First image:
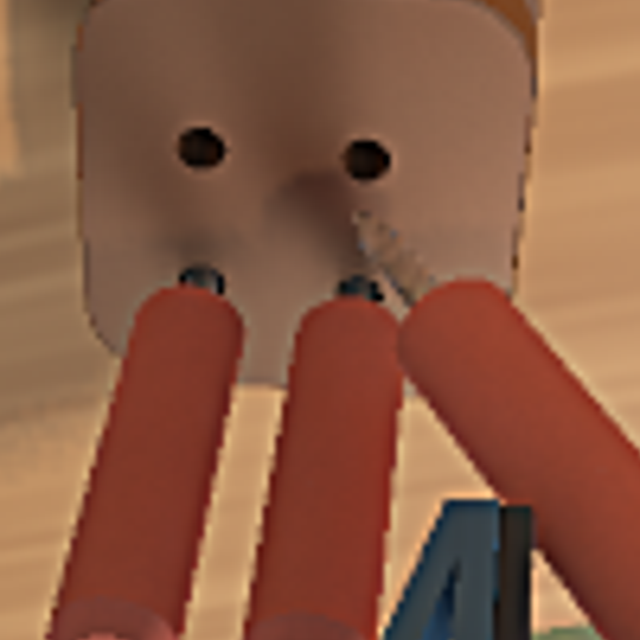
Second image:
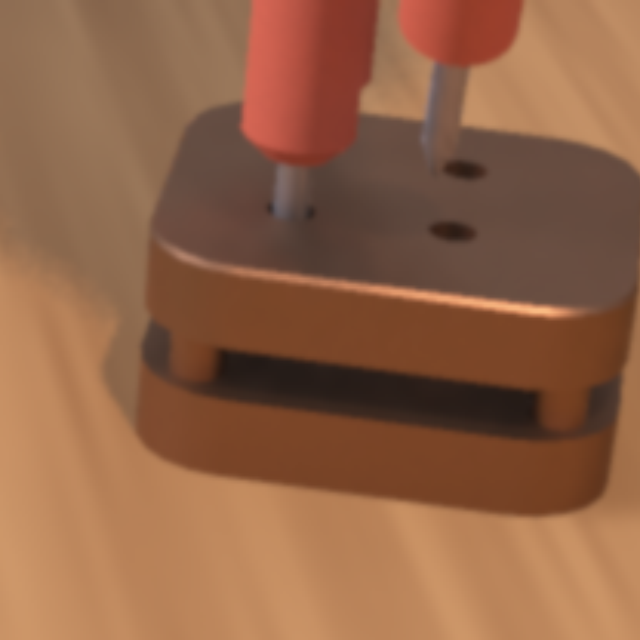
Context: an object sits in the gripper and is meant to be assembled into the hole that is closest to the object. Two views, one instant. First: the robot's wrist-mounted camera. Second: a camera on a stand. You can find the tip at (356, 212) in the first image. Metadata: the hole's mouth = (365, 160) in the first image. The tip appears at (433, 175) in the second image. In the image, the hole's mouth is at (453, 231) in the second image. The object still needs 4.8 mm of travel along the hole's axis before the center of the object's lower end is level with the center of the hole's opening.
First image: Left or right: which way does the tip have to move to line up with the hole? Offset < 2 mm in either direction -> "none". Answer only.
none
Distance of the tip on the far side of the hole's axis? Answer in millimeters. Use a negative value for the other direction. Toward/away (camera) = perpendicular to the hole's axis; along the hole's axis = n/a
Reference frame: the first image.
2.3
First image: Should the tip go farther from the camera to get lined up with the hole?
No
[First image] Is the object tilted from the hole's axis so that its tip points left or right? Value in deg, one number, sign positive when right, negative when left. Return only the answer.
-27
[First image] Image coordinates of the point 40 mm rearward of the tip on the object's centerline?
(578, 488)
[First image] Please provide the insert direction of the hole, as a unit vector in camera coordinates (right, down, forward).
[-0.01, -0.70, 0.71]
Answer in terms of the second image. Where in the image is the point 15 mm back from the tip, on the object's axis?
(452, 57)
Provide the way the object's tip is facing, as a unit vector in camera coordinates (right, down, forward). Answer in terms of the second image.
[-0.07, 0.47, 0.88]
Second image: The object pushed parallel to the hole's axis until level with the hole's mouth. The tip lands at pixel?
(427, 227)
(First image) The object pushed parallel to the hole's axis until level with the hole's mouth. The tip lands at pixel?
(361, 182)
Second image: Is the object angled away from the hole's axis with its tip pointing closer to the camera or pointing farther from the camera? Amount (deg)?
Farther, 28 deg
